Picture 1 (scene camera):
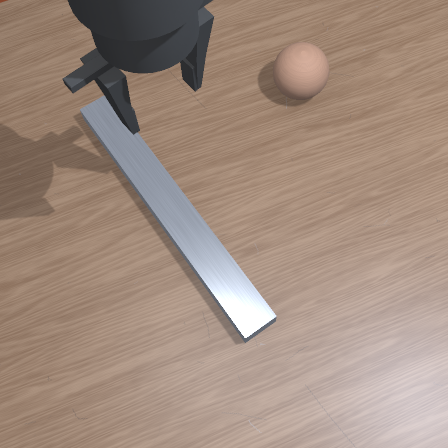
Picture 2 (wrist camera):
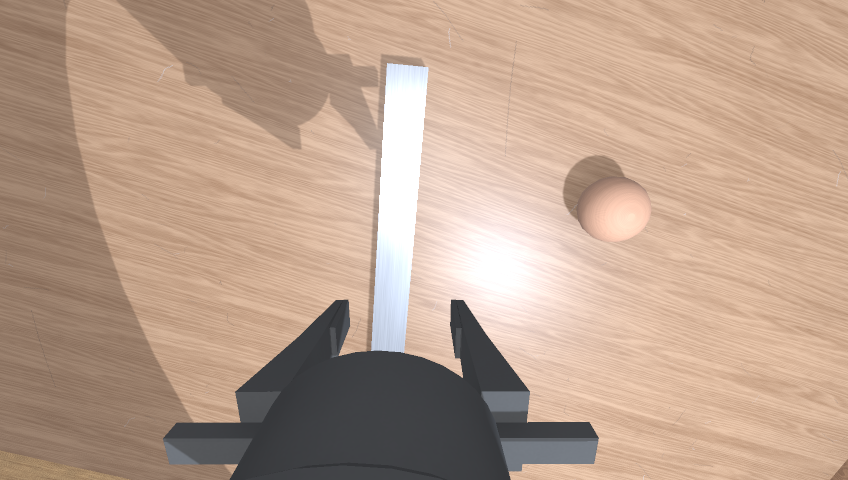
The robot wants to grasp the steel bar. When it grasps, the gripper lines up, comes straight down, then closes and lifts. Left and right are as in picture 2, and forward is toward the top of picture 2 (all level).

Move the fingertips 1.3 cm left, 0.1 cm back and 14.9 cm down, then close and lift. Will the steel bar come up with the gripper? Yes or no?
Yes

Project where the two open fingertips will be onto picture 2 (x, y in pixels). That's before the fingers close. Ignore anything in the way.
[369, 231] and [421, 231]

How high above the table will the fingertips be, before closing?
0.5 cm
